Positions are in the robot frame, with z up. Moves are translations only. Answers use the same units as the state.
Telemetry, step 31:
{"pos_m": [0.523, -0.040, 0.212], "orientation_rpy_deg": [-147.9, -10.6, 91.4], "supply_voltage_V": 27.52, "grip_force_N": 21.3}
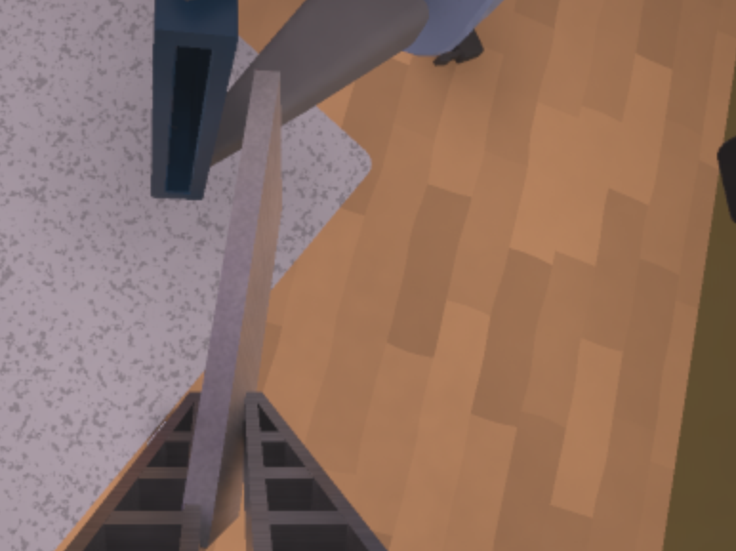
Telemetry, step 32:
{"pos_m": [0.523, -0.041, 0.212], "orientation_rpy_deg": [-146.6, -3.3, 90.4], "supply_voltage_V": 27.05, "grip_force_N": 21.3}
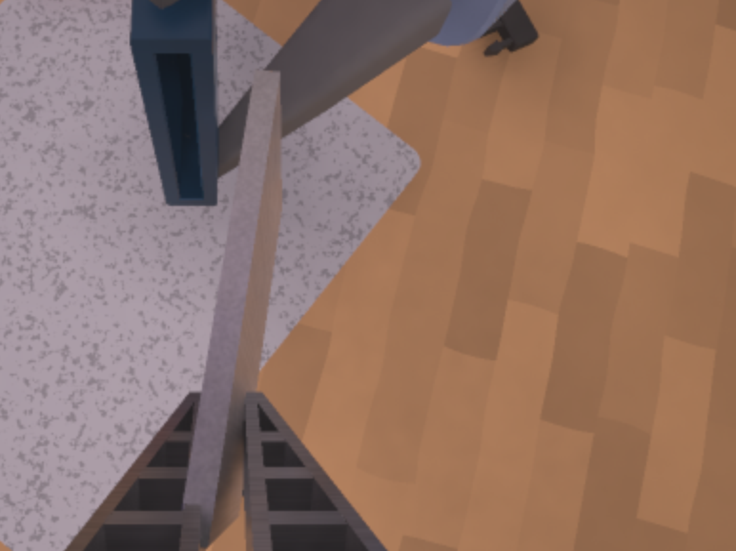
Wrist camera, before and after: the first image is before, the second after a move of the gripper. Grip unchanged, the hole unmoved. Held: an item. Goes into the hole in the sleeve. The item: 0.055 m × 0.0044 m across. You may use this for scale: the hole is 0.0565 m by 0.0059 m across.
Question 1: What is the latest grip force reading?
21.3 N
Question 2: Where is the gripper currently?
[0.523, -0.041, 0.212]
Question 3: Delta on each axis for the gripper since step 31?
[0.000, -0.001, 0.000]
